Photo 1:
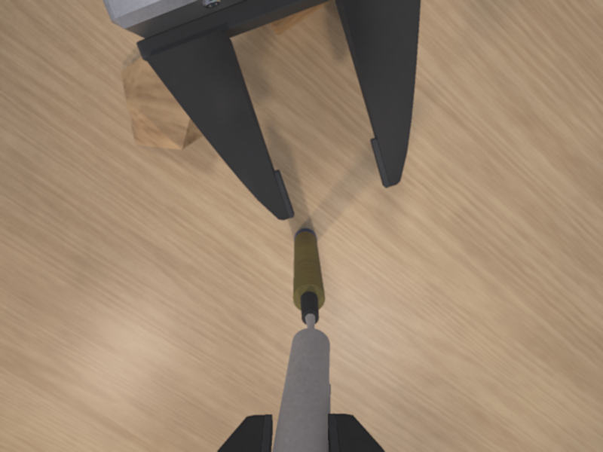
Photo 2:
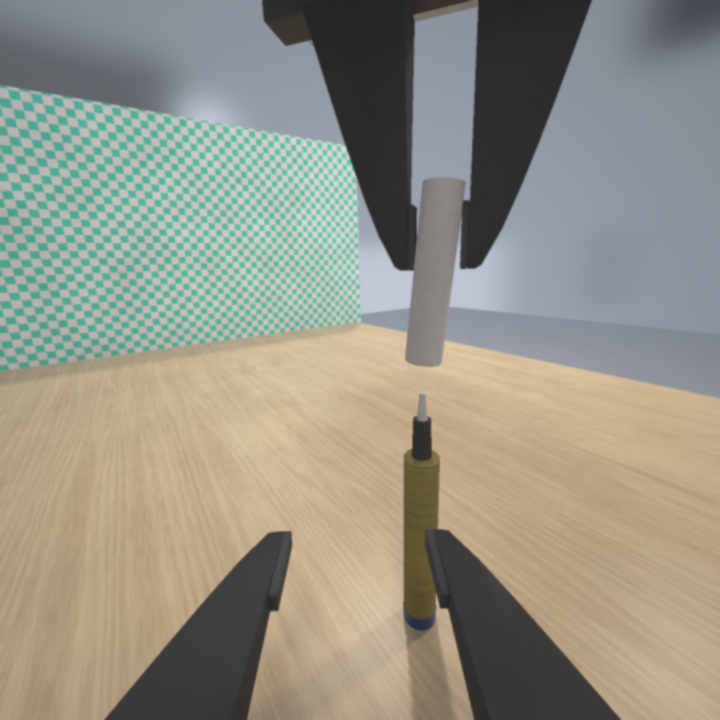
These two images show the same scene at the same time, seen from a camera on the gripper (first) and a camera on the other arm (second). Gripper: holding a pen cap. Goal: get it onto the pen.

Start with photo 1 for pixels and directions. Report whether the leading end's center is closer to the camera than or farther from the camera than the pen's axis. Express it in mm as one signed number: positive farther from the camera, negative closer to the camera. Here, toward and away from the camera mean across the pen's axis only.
-3.6
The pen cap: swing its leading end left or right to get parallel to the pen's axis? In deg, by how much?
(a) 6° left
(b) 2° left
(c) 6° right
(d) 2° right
a
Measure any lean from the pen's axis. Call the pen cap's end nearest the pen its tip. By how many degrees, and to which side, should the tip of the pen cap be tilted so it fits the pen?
6° to the left
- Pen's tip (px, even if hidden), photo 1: x=311, y=332
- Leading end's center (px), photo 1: x=311, y=343
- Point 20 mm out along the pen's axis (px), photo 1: x=313, y=373
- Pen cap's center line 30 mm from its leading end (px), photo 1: x=302, y=426
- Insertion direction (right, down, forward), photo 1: [-0.01, -0.30, 0.95]
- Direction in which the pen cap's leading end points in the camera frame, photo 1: [0.08, -0.31, 0.95]
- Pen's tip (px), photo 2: x=422, y=393
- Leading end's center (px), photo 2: x=422, y=361
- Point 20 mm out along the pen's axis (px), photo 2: x=423, y=331
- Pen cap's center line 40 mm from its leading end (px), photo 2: x=439, y=220
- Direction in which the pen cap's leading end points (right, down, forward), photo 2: [-0.06, 0.96, 0.27]
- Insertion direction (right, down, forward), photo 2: [0.03, 0.96, 0.26]
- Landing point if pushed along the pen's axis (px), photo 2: x=422, y=397
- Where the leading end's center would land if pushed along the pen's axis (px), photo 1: x=309, y=322
